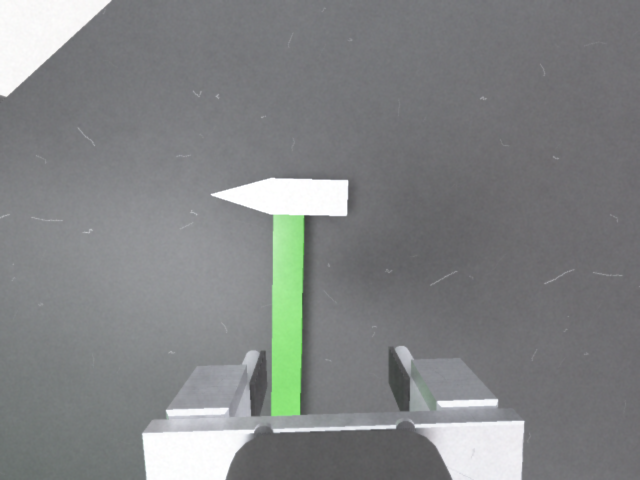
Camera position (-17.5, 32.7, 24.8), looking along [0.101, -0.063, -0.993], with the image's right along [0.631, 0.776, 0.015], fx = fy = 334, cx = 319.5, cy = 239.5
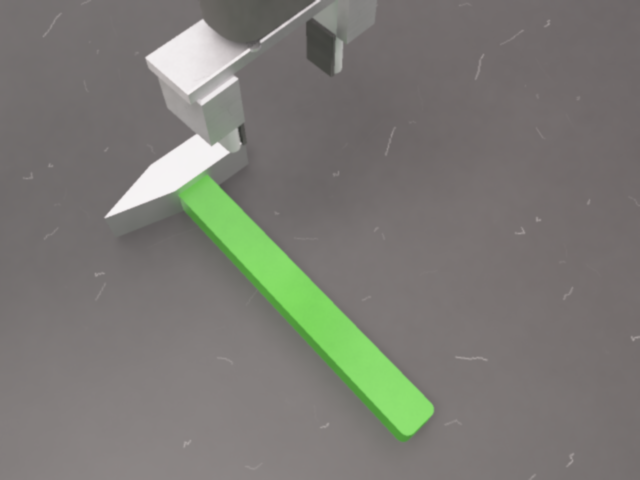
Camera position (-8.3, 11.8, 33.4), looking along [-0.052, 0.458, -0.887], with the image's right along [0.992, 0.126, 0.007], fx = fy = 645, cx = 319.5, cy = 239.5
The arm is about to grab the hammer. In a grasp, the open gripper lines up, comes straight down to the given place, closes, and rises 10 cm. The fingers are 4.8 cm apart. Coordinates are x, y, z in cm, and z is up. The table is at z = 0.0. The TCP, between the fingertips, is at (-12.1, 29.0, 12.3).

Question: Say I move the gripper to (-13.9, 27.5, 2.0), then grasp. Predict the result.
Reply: The fingers miss it, and close on air.
